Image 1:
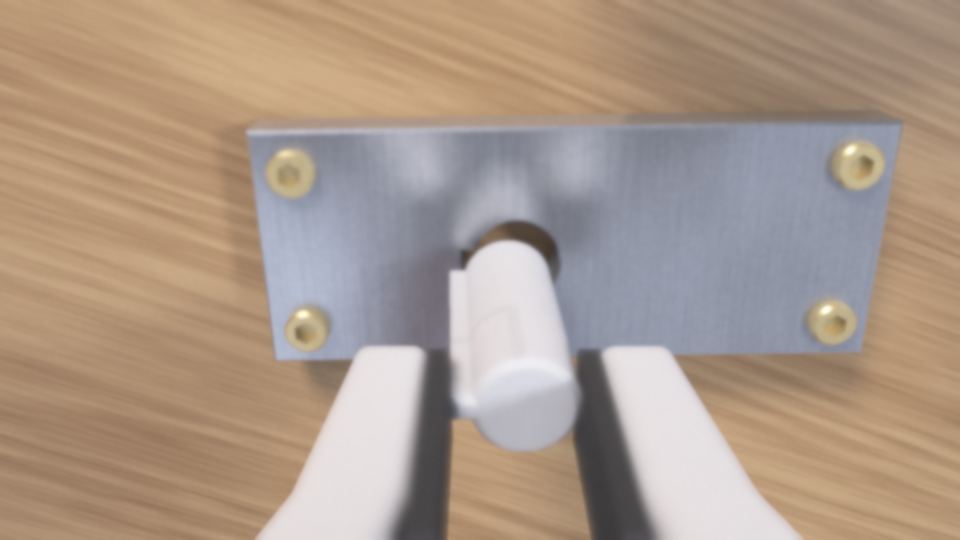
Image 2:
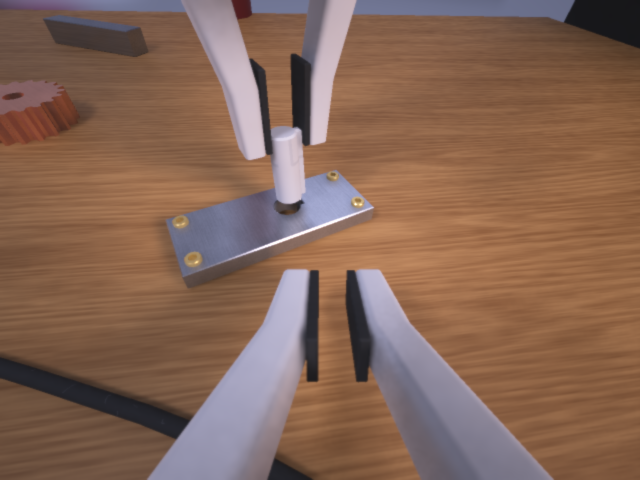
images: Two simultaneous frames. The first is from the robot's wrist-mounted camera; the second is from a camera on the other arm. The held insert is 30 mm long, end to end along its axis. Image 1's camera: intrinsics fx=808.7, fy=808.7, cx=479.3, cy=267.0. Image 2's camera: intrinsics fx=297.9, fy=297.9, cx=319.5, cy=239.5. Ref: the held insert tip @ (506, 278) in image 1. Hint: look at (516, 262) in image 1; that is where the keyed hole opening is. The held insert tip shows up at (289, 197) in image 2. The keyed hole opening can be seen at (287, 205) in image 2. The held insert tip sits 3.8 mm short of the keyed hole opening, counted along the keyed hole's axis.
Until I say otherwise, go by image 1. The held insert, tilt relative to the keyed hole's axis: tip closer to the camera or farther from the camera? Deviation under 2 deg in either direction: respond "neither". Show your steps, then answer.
If it were straight, the held insert would be seen about 23° from end-on
It's seen about 26° from end-on
Its back end leans 26 - 23 = 3° farther from the camera, so its tip points closer to the camera
=> Closer

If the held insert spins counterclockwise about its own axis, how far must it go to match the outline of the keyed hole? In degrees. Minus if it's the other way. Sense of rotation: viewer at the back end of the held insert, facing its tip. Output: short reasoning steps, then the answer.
Across its tip, its midline runs from (462, 278) to (549, 277)
Matched to the keyed hole, that would run from (462, 279) to (549, 276)
So it's rolled about 1° clockwise
=> 1

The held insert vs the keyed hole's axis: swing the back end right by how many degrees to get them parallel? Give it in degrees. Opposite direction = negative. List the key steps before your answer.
Tip at (506, 278)
30 mm back along its center line: (526, 408)
If it were straight, that would be at (515, 396)
The difference has a component of 9.7 px right
At about 10.1 px/mm, that's 9.7 / 10.1 = 1.0 mm
Its back end leans asin(1.0 / 30) = 2° that way, so its tip points left
=> -2

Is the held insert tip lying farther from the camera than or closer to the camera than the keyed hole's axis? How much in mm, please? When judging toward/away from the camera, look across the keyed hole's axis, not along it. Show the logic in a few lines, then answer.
Image 1: tip at (506, 278), keyed hole at (516, 262)
Image 2: tip at (289, 197), keyed hole at (287, 205)
Let g be the gap along the axis, d the offset away from image 1's camera, and s the offset to the right in image 1
s ≈ -1.6 mm
In image 1 it looks 2.0 mm out along the axis: 0.37 g + 0.93 d + 0.02 s = 2.0
In image 2 it looks 3.7 mm out along the axis: 0.76 g + 0.57 d - 0.3 s = 3.7
Solving: g = 3.7 mm, d = 0.7 mm
=> 0.7 mm farther
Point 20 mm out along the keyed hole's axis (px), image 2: (285, 167)
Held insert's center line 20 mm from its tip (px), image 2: (284, 156)
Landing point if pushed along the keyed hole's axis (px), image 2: (289, 203)
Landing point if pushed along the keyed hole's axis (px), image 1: (505, 267)

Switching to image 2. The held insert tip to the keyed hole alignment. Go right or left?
Left

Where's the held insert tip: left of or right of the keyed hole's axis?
Right
